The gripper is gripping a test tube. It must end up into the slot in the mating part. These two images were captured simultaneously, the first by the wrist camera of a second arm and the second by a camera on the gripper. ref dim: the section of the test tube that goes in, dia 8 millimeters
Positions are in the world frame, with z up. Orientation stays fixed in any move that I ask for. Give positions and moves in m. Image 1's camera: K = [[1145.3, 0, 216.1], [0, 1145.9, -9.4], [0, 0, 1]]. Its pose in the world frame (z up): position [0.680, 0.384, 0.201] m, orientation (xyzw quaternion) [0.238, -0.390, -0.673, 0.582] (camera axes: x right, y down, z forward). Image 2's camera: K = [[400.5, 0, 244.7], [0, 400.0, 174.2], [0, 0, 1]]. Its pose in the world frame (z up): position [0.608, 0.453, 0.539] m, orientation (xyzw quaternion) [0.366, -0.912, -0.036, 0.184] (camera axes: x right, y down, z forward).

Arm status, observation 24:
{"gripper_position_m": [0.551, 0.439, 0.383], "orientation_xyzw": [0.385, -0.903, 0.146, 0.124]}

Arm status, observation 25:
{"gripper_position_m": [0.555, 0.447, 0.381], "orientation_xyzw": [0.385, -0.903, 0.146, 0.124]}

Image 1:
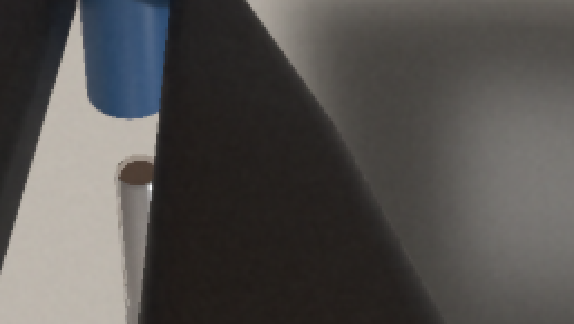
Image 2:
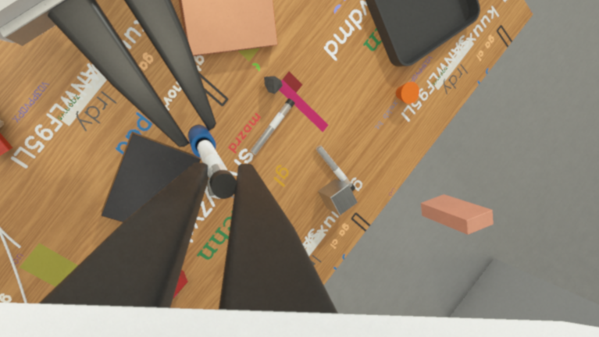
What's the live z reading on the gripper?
0.381 m

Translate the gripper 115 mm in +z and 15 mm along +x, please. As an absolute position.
[0.570, 0.447, 0.496]
